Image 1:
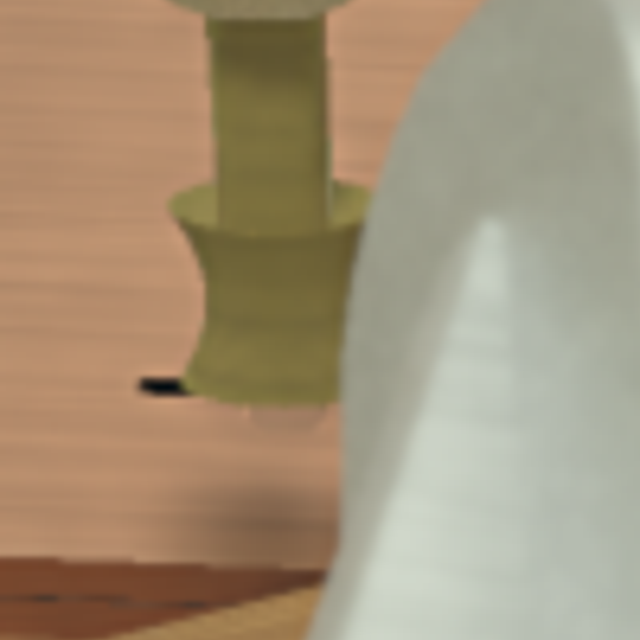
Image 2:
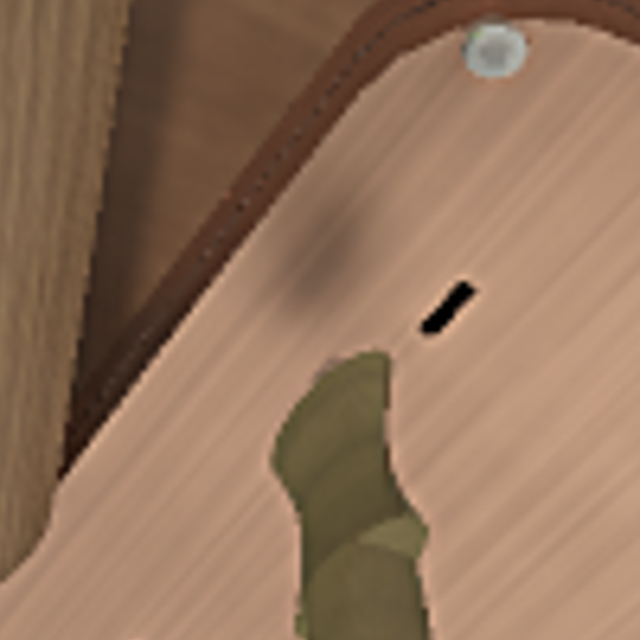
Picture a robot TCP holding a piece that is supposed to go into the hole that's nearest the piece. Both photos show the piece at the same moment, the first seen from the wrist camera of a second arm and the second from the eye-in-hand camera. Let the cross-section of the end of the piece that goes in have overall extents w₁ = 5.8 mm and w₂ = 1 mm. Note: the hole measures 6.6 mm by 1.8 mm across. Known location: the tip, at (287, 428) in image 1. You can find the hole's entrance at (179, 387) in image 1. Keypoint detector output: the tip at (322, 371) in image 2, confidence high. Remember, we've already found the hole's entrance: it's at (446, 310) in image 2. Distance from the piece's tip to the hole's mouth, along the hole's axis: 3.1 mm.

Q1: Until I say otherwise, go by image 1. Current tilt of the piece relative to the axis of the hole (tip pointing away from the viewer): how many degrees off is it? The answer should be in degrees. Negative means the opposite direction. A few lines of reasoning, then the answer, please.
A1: If it were straight, the piece would be seen about 41° from end-on
It's seen about 47° from end-on
Its back end leans 47 - 41 = 6° away from the viewer, so its tip points toward the viewer
Answer: -6
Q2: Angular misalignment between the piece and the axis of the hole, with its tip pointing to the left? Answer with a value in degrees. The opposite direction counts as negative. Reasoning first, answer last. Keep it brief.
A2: Tip at (287, 428)
30 mm back along its center line: (271, 112)
If it were straight, that would be at (295, 142)
The difference has a component of 24.8 px to the left
At about 14.4 px/mm, that's 24.8 / 14.4 = 1.7 mm
Its back end leans asin(1.7 / 30) = 3° that way, so its tip points to the right
Answer: -3
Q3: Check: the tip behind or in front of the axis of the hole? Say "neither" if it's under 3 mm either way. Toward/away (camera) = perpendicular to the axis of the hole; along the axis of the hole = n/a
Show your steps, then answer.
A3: Image 1: tip at (287, 428), hole at (179, 387)
Image 2: tip at (322, 371), hole at (446, 310)
Let g be the gap along the axis, d the offset away from image 1's camera, and s the offset to the right in image 1
s ≈ 8.2 mm
In image 1 it looks -3.1 mm out along the axis: 0.67 g + 0.75 d - 0.02 s = -3.1
In image 2 it looks -10.2 mm across the axis (right is positive): 0.83 d - 0.56 s = -10.2
Solving: g = 3.2 mm, d = -6.8 mm
Answer: In front
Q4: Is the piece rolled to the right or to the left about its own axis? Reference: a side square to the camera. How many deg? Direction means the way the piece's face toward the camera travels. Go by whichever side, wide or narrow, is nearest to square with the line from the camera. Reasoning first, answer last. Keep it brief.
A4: Across its tip, its midline runs from (261, 428) to (313, 428)
Square to the camera, that would run from (261, 430) to (313, 427)
So it's rolled about 4° to the left
Answer: 4° left
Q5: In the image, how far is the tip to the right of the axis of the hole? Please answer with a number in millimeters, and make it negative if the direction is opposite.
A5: +8.2
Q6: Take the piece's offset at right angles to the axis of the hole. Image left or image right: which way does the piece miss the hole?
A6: Image right
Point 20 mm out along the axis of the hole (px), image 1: (179, 204)
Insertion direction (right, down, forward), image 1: [-0.05, 0.72, 0.69]
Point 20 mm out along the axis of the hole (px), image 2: (459, 498)
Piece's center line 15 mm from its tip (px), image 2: (347, 512)
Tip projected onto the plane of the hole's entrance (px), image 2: (322, 344)
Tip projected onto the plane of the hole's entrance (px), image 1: (287, 456)
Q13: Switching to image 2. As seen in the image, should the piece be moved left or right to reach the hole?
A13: Right
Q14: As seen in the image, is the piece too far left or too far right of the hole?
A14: Too far left
